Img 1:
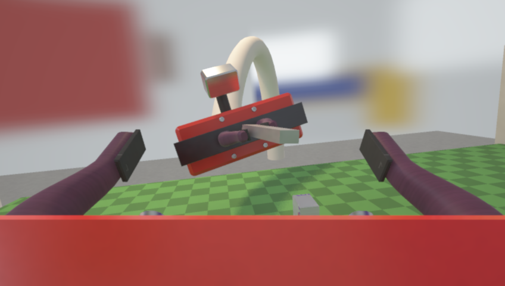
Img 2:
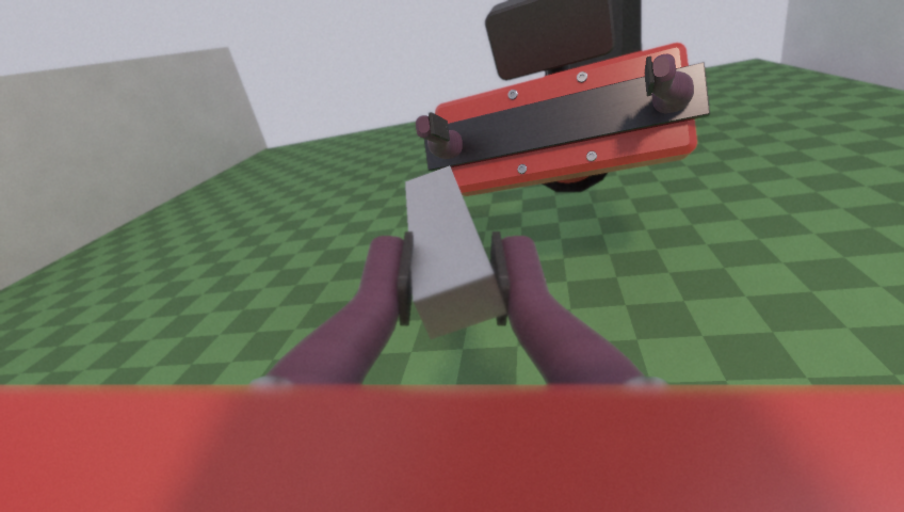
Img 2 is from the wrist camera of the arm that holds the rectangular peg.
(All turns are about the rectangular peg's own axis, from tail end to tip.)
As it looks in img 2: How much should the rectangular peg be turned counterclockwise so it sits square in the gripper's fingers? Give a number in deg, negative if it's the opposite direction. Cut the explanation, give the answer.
-19

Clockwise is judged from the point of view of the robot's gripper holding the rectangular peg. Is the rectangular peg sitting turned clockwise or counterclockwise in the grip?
Counterclockwise
